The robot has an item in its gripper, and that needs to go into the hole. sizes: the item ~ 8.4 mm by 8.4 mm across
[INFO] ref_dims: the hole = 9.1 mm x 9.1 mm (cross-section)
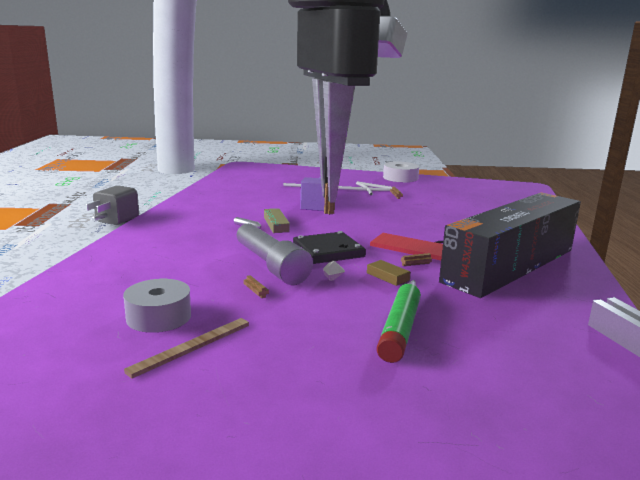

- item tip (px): (329, 213)
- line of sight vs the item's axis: 76°
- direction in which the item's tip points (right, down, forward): [-0.05, 0.96, 0.29]
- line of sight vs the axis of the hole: 69°
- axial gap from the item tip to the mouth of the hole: 31.0 mm
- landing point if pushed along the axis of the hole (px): (327, 247)
